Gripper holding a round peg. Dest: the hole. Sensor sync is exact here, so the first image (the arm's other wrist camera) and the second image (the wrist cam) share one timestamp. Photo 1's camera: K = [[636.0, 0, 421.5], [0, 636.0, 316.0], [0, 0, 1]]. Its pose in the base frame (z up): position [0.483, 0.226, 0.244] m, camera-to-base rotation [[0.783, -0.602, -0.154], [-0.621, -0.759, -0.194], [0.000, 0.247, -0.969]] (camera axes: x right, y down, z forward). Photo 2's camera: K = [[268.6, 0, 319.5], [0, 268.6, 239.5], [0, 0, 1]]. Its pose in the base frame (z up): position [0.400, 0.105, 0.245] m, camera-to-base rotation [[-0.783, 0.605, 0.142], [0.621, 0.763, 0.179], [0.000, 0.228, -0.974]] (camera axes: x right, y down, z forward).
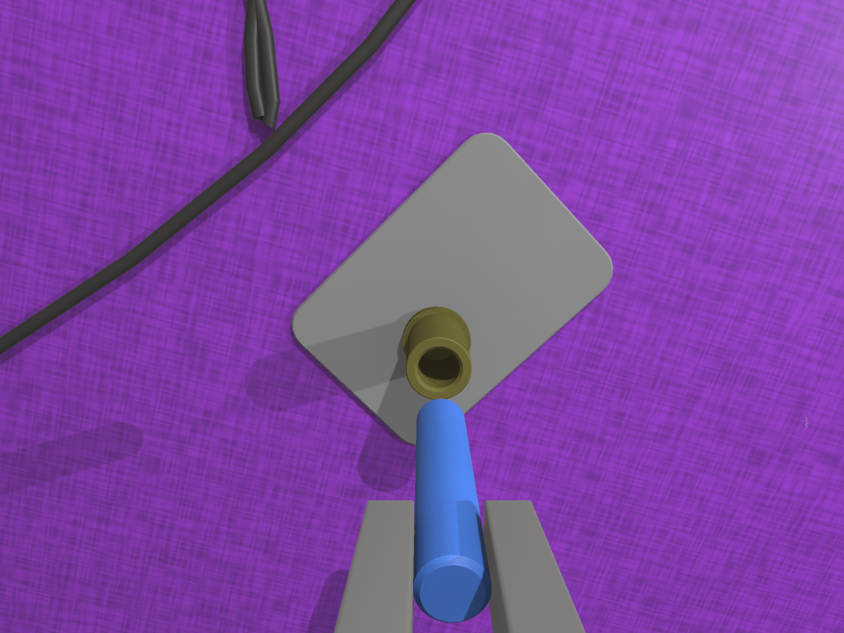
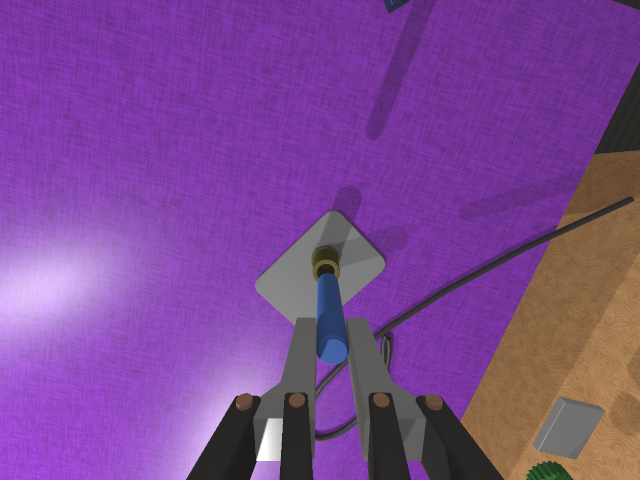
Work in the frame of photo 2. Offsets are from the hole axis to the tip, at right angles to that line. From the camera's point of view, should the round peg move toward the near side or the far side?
Toward the far side.

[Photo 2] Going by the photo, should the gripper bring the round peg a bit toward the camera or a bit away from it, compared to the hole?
A bit away from the camera, 4.6 mm.

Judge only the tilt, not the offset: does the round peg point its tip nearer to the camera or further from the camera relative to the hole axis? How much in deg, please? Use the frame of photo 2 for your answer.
0 deg
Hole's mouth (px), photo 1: (438,369)
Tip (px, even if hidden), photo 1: (440,419)
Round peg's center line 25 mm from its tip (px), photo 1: (443,459)
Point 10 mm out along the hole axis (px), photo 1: (439,379)
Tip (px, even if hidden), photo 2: (327,282)
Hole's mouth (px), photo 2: (326,272)
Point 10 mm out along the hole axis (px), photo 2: (326,277)
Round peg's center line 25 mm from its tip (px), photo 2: (329,297)
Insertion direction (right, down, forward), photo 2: [0.00, -0.23, 0.97]
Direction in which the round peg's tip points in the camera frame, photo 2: [0.00, -0.23, 0.97]
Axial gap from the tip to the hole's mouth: 31.7 mm
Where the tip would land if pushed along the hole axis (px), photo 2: (326,267)
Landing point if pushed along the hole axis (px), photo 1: (437,382)
